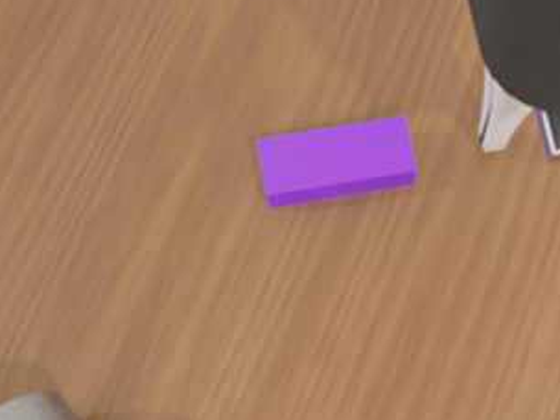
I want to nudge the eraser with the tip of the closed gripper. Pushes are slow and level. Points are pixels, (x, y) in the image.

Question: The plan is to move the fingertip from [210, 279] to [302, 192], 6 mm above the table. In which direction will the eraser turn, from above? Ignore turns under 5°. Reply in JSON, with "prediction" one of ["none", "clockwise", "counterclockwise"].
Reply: {"prediction": "clockwise"}
